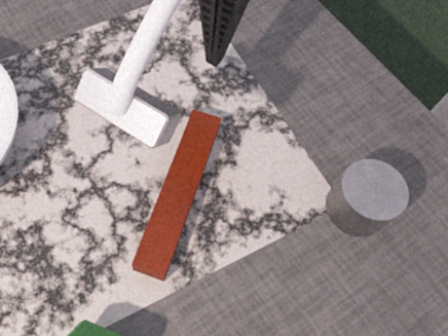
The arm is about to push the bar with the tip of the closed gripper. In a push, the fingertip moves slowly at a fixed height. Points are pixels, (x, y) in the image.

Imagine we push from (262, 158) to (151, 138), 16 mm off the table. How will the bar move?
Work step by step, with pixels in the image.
In the image, it goes mostly left.
The center of mass is at (179, 190).
The push's line passes above the center of mass.
Pushing left, above the center of mass, turns it counterclockwise.
Answer: It slides, and turns counterclockwise by about 40° (seen from above).
